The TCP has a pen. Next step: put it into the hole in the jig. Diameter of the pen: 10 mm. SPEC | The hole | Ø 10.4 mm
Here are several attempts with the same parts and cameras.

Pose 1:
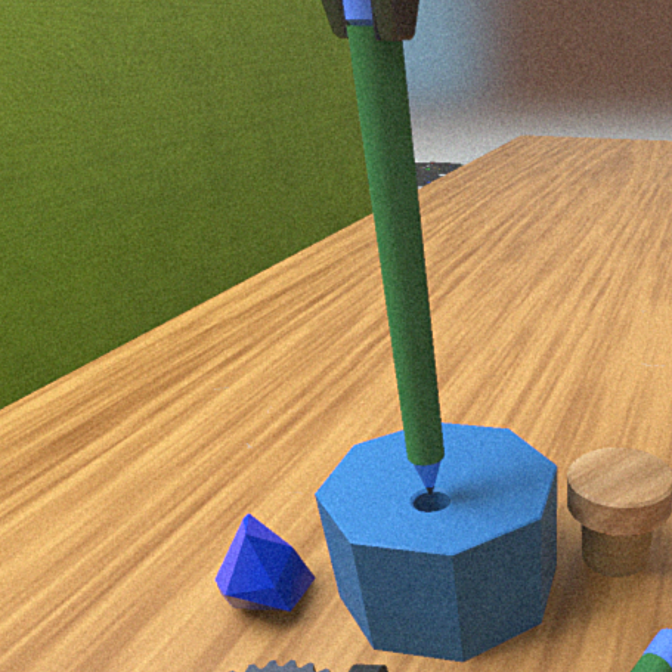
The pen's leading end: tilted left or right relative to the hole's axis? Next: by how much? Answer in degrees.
0.0°

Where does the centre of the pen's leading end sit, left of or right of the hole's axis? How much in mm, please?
0.0 mm

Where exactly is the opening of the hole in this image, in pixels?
[431, 499]

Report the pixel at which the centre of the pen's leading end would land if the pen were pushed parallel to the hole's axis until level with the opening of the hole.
[431, 499]

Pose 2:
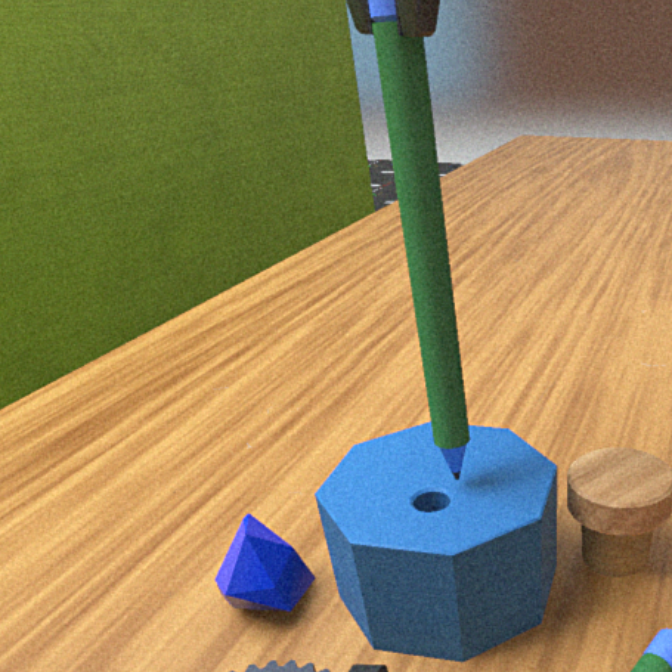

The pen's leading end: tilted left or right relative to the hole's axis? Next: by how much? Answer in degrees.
1.9° right

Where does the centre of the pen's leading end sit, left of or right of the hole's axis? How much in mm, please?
7.8 mm right

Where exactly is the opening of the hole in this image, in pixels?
[431, 499]

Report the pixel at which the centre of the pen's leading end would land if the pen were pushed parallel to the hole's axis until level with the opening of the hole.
[457, 486]

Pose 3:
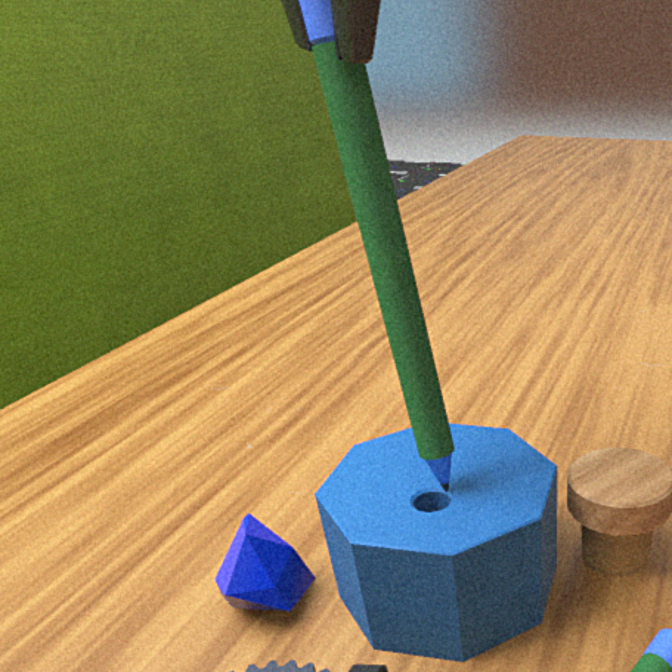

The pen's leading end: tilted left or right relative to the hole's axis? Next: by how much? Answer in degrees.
7.0° right

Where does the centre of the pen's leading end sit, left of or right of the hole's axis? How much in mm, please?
4.5 mm right

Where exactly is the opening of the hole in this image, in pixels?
[431, 499]

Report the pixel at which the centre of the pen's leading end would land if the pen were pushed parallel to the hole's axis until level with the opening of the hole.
[446, 491]

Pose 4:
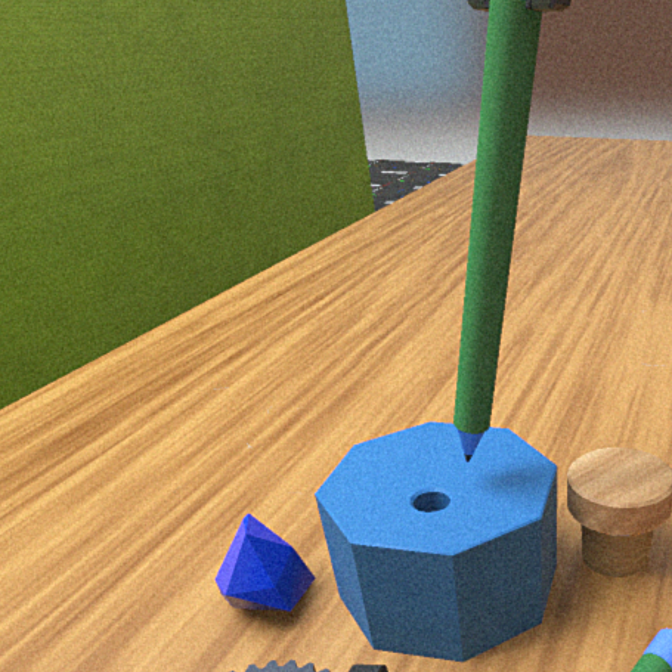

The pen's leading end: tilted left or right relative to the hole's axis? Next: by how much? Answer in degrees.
8.5° left

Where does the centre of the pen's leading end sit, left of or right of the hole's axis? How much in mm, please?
11.1 mm right

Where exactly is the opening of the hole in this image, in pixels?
[431, 499]

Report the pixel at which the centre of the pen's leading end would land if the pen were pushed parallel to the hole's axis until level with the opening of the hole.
[469, 483]

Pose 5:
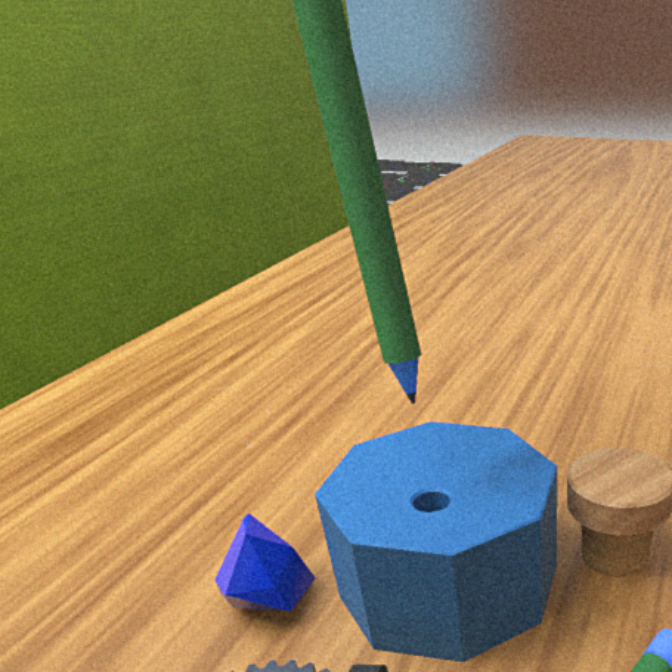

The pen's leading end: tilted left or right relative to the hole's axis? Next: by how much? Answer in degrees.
6.0° right

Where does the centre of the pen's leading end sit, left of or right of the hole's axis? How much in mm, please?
1.6 mm left

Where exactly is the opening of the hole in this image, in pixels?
[431, 499]

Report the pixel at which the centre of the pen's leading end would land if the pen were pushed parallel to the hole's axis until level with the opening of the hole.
[423, 483]

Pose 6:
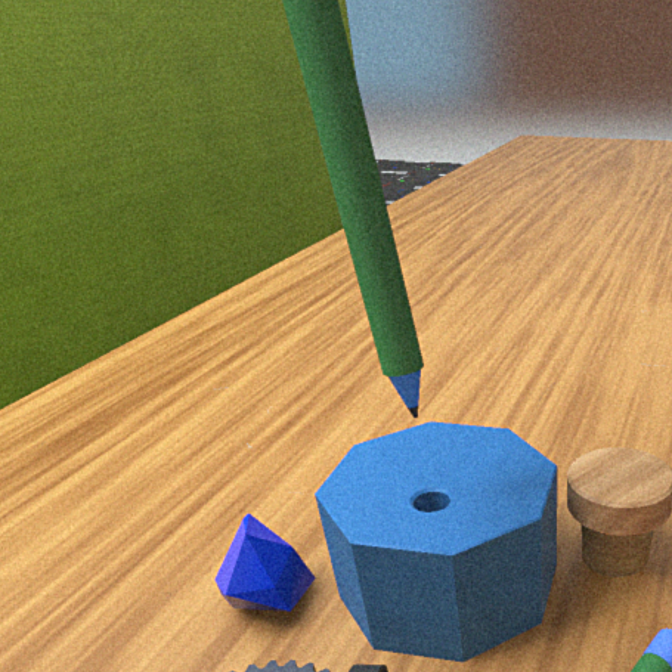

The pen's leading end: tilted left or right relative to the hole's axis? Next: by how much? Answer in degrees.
6.5° right

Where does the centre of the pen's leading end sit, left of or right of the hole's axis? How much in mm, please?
1.4 mm left

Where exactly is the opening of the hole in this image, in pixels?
[431, 499]

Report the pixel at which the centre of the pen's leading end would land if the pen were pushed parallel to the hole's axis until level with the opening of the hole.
[427, 512]

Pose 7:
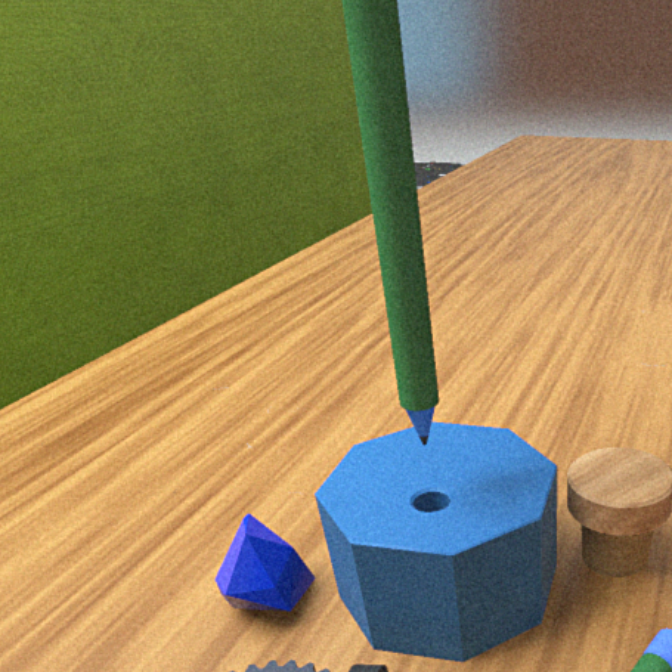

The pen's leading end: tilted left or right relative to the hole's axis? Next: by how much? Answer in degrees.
0.1° right

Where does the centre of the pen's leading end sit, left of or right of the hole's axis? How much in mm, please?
0.0 mm

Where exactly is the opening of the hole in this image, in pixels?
[431, 499]

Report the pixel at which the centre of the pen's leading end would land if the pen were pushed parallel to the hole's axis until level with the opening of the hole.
[431, 499]

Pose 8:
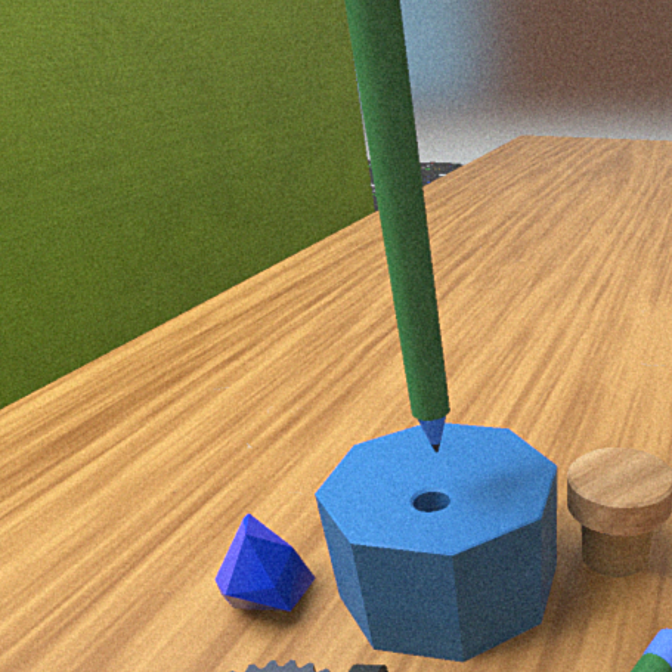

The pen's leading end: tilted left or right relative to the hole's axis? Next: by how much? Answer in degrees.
1.6° right

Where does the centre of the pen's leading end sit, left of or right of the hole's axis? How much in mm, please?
2.9 mm right

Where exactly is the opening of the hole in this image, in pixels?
[431, 499]

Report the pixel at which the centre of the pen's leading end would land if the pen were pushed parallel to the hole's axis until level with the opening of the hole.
[441, 495]
